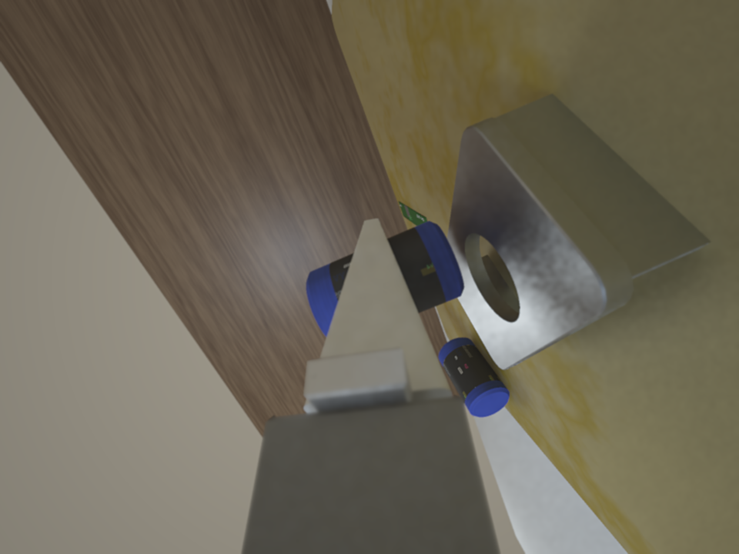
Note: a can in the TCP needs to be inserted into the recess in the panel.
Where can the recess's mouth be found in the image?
(489, 278)
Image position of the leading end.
(449, 256)
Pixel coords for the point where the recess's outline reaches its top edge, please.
(468, 234)
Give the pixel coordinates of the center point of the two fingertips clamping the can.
(381, 262)
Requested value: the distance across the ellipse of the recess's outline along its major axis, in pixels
99 px
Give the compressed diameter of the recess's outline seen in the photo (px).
36 px
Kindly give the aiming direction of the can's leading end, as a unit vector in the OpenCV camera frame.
[0.92, -0.38, -0.11]
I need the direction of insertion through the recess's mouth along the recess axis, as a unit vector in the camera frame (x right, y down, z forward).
[0.92, -0.40, 0.03]
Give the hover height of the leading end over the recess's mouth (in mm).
6 mm
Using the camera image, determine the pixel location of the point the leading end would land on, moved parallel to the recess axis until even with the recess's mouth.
(463, 250)
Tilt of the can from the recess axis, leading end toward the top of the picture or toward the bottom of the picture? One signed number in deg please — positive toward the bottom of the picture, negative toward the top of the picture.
1.5
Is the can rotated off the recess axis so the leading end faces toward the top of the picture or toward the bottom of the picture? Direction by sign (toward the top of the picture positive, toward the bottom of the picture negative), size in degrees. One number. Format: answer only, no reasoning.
-1.5
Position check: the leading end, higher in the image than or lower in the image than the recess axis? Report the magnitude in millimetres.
Higher, 13 mm
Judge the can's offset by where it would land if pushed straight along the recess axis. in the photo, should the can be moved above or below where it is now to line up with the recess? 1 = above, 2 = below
2
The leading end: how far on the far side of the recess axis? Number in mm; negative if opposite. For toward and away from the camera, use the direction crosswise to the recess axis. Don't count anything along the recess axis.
11
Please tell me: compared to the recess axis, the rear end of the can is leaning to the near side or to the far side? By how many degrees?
Far side, 7.4°
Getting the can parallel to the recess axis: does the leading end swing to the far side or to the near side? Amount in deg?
Far side, 7.4°
